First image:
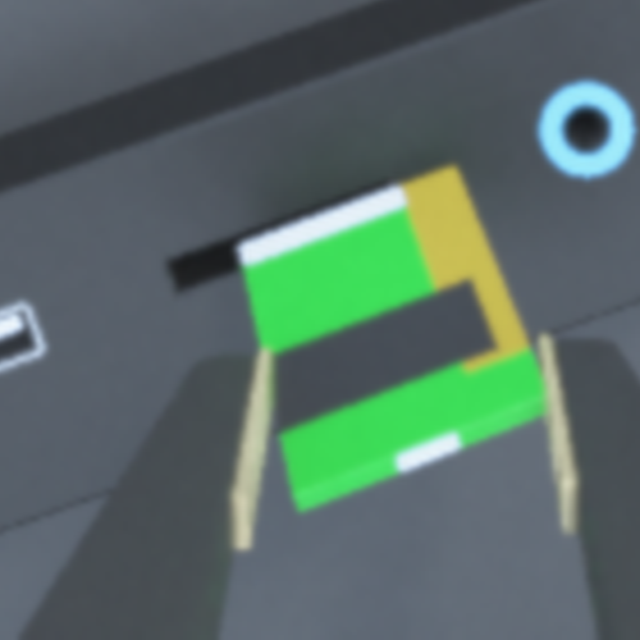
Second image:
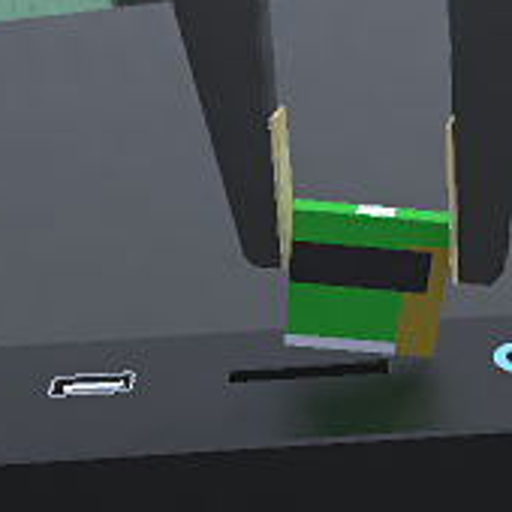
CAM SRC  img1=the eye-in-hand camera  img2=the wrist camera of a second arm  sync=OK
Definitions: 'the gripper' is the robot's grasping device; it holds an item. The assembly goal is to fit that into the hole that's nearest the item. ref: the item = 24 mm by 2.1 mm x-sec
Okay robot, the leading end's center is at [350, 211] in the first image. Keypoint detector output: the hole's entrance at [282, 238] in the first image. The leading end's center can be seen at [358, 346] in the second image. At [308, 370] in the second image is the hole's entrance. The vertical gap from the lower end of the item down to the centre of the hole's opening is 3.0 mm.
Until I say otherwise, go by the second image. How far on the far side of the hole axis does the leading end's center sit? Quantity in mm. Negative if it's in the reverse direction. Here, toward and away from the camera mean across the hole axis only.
1

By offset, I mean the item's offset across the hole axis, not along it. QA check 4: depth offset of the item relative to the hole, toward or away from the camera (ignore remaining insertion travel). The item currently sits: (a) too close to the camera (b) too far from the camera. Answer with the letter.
b

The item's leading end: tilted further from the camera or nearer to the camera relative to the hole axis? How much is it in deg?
22 degrees further

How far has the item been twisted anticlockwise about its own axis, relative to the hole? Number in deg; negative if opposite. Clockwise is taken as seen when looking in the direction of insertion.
-4

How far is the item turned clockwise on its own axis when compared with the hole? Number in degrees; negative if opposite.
4

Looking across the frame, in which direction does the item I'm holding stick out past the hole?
To the right.

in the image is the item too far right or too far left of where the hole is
too far right

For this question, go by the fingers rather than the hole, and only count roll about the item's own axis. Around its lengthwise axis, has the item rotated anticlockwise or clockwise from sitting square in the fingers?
Anticlockwise
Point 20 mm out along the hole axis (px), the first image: [267, 324]
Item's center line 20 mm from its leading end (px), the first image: [394, 352]
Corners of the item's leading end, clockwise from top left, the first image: [239, 244], [454, 164], [458, 179], [245, 259]
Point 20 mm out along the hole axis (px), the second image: [299, 259]
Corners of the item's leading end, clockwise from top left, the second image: [285, 335], [432, 347], [432, 358], [284, 345]
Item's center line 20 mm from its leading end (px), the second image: [368, 264]
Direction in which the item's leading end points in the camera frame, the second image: [-0.09, 0.75, 0.65]
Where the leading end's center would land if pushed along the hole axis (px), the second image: [360, 363]
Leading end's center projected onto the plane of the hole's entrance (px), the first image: [351, 200]

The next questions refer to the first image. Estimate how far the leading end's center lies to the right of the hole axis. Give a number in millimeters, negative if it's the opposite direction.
7

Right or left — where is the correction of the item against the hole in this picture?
Left
